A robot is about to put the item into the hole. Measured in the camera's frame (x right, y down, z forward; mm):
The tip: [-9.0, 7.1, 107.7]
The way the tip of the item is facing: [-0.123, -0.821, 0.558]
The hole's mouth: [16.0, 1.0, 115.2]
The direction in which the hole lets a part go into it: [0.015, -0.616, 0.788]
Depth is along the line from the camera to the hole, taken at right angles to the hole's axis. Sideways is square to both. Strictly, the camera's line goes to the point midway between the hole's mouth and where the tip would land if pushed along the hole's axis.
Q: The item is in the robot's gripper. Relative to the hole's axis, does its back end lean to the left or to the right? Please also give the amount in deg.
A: right, 7.4°
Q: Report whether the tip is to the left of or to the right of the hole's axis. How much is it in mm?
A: left, 24.9 mm
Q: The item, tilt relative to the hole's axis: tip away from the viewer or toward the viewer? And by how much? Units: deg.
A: toward, 18.0°
